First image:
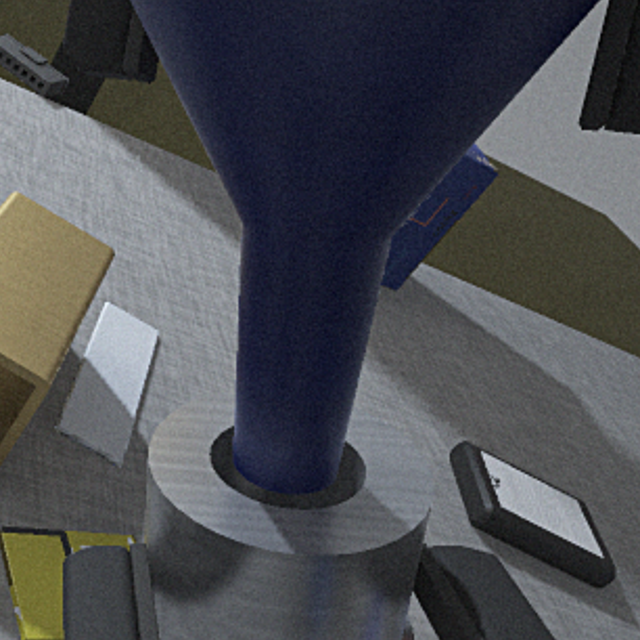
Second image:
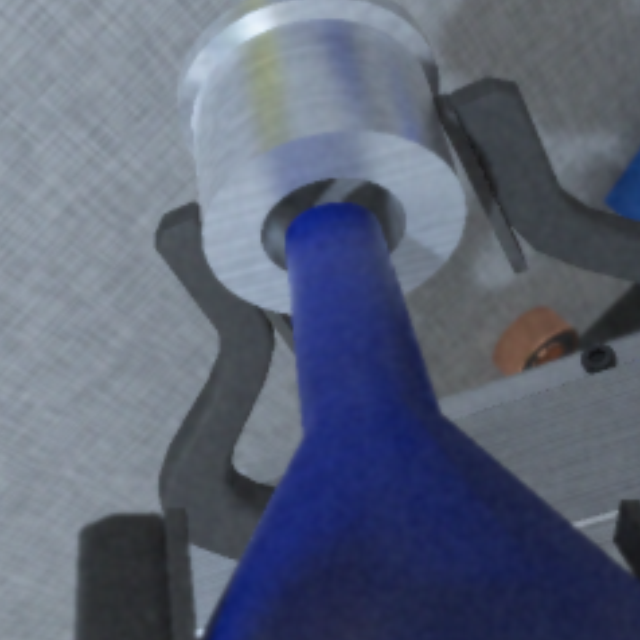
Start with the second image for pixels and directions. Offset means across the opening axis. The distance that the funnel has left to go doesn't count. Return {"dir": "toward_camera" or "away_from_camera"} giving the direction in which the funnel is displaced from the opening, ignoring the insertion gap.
{"dir": "away_from_camera"}
